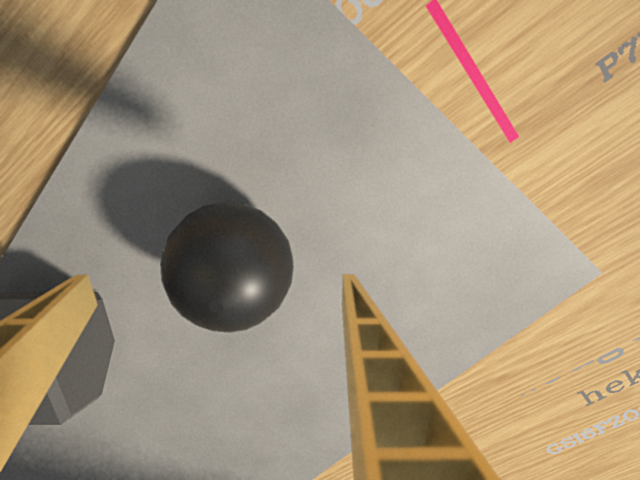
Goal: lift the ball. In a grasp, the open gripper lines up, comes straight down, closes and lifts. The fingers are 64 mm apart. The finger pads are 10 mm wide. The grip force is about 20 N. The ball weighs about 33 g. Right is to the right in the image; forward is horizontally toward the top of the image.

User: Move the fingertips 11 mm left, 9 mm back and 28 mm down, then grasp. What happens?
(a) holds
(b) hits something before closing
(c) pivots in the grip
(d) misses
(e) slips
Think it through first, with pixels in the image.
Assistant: Open fingertips: [105, 262] and [304, 262]
Their height above the table: 39 mm
Way in: clear.
The fingers overlap it by 7 mm from their tips.
They meet a corner or a slope.
That's too steep for friction to hold.
Answer: e

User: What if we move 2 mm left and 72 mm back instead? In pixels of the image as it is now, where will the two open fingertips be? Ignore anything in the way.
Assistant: [142, 464] and [332, 463]

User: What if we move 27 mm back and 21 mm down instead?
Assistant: [141, 319] and [336, 319]
